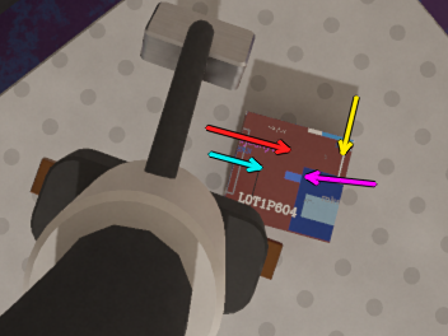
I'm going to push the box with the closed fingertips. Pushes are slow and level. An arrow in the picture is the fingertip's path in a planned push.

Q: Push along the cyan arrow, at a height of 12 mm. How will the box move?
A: It slides along with almost no turn.
